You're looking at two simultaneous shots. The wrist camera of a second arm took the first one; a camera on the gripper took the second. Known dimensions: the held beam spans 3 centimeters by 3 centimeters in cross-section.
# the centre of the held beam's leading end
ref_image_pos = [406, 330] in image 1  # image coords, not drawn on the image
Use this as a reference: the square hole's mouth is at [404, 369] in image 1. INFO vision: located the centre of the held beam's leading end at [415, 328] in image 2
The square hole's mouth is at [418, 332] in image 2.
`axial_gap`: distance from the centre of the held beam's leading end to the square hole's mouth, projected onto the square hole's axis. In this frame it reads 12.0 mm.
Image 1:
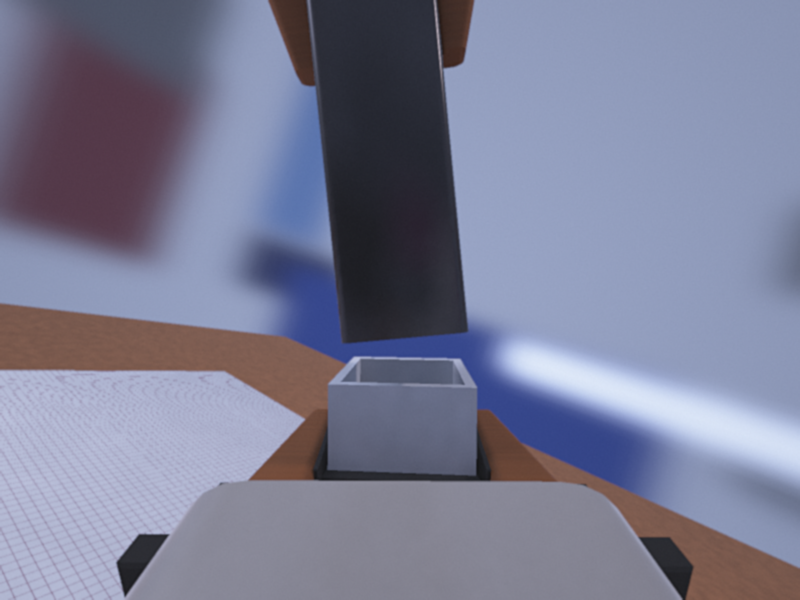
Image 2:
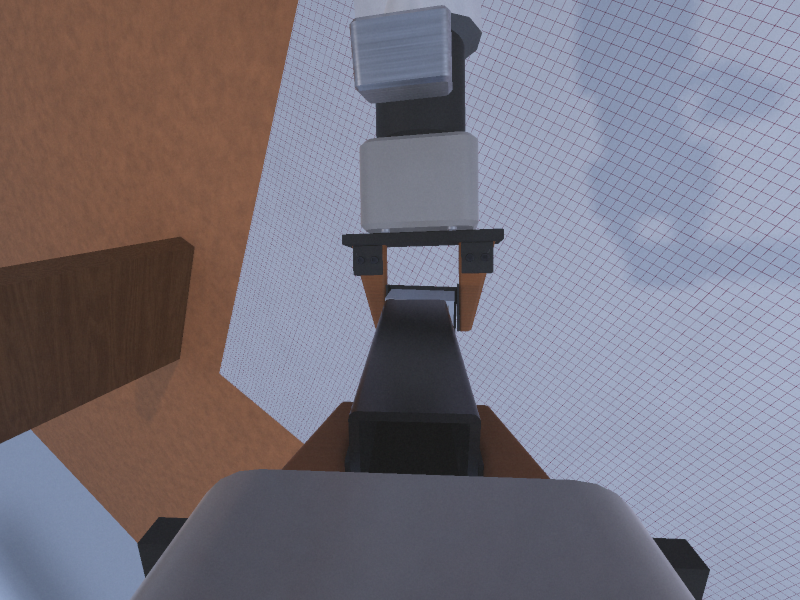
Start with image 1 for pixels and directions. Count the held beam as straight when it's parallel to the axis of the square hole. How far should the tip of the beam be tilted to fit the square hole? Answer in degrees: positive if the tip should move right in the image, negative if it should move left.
-6.2°
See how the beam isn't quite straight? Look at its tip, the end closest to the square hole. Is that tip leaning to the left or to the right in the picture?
Right
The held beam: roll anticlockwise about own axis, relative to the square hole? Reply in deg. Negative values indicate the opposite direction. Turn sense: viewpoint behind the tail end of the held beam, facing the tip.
0.0
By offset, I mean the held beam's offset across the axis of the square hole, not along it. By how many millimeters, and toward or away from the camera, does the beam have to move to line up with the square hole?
6 mm away from the camera.
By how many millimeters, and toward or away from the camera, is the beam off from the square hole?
6 mm toward the camera.
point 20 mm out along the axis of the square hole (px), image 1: [405, 300]
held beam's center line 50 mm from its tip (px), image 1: [388, 145]
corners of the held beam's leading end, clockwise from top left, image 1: [339, 344], [360, 329], [456, 320], [469, 332]
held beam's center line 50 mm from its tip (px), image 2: [414, 376]
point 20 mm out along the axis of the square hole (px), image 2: [414, 347]
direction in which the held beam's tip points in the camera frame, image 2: [0.05, -0.26, 0.96]
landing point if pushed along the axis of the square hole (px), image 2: [417, 321]
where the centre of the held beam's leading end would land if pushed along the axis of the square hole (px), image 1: [406, 374]
